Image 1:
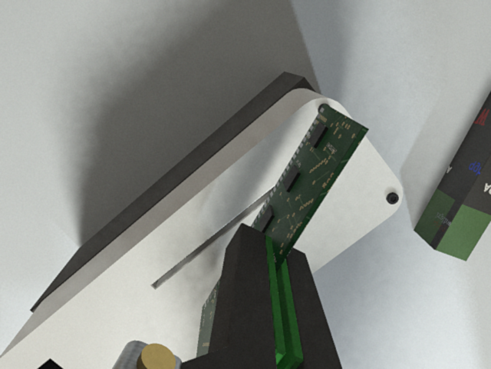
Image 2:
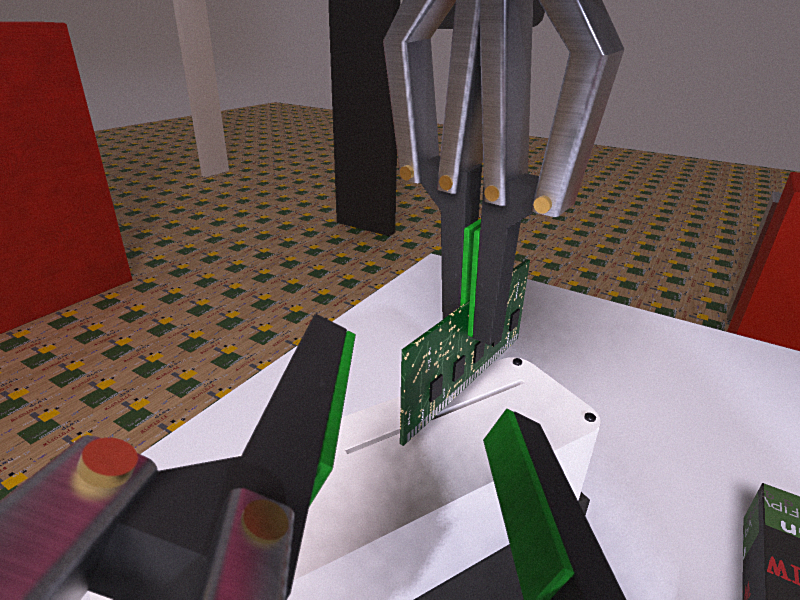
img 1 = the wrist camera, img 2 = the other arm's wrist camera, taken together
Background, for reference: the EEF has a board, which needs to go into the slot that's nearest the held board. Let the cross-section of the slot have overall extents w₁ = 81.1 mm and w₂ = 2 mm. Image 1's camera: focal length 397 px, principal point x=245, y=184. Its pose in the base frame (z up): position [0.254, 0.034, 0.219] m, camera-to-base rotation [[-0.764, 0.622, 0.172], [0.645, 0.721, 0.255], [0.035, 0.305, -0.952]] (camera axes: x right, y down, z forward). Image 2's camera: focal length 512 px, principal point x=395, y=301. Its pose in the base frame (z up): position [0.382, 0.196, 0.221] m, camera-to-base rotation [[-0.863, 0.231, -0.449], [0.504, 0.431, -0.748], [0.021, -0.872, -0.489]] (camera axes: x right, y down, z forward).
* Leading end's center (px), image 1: x=260, y=214
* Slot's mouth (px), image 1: x=236, y=220
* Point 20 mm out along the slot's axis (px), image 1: x=236, y=246
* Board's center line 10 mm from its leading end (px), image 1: x=262, y=227
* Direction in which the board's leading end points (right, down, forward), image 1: [-0.03, -0.32, 0.95]
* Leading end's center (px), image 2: x=466, y=384
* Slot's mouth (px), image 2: x=443, y=412
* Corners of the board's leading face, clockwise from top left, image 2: x=403, y=441, x=512, y=339, x=515, y=341, x=406, y=443
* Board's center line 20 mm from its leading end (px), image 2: x=471, y=341
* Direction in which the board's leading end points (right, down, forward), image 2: [-0.01, 0.87, 0.50]
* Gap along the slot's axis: 9.9 mm
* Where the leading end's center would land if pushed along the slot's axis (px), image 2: x=464, y=404
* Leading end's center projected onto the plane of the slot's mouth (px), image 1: x=258, y=203
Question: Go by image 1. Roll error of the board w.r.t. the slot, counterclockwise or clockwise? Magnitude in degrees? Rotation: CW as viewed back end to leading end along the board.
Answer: Counterclockwise, 21.1°
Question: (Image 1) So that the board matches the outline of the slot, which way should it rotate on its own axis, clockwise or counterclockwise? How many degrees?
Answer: Clockwise, 21.1°
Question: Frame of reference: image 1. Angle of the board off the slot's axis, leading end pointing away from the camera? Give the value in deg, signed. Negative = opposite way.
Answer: -0.6
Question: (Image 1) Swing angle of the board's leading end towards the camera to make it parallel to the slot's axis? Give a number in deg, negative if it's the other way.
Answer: -0.6
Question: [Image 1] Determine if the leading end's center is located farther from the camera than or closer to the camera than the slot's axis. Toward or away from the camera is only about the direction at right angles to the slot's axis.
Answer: Closer
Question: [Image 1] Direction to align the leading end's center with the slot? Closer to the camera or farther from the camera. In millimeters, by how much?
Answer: Farther, 5.5 mm
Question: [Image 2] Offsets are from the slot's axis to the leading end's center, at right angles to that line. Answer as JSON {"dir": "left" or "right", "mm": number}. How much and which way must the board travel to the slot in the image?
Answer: {"dir": "left", "mm": 7.9}
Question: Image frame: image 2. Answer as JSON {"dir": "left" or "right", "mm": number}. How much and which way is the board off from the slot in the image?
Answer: {"dir": "right", "mm": 7.9}
